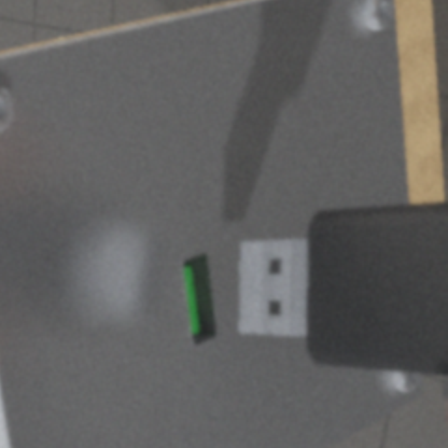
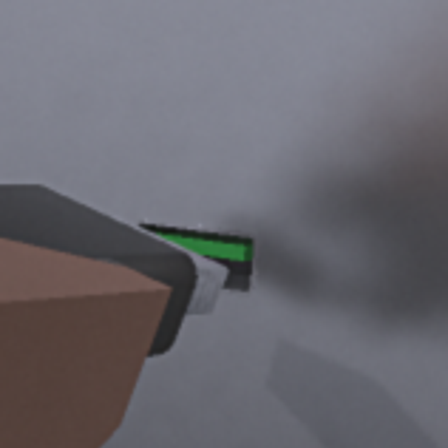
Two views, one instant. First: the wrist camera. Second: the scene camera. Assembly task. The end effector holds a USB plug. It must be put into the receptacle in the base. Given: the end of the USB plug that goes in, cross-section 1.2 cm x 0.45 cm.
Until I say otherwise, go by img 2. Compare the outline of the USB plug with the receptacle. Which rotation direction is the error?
Clockwise

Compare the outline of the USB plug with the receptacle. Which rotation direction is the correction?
Counterclockwise

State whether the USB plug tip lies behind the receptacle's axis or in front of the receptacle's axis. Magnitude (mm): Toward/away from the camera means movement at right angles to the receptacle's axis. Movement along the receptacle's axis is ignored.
in front, 2 mm

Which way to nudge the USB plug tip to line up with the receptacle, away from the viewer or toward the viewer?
away

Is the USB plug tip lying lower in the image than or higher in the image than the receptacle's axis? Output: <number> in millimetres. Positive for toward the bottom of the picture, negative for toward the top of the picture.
1

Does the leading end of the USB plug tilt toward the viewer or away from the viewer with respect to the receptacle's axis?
away

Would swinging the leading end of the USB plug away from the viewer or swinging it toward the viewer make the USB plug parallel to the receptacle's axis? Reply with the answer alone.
toward
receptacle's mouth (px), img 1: (200, 299)
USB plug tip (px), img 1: (250, 287)
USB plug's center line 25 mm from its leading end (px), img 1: (435, 288)
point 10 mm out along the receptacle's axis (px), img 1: (261, 306)
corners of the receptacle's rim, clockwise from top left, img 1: (182, 261), (207, 251), (217, 336), (193, 347)
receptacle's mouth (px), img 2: (193, 257)
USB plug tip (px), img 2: (164, 265)
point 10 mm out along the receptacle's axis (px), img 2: (131, 261)
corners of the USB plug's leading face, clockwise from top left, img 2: (117, 216), (230, 268), (212, 315), (100, 262)
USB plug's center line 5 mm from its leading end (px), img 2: (137, 267)
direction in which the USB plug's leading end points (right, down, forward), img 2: [0.26, -0.02, 0.97]
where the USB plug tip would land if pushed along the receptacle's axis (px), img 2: (217, 261)
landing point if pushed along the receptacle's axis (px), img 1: (198, 282)
